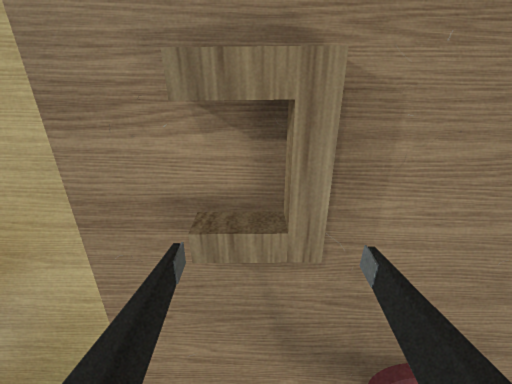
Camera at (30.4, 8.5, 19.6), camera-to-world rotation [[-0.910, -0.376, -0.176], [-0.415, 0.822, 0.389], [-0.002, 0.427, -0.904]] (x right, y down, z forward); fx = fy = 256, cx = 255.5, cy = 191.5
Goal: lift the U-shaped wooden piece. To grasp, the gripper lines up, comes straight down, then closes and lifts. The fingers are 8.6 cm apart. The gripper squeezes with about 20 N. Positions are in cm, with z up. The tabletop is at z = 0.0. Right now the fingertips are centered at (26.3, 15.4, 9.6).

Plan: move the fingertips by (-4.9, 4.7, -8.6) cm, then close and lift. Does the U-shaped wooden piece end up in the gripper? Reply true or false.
false
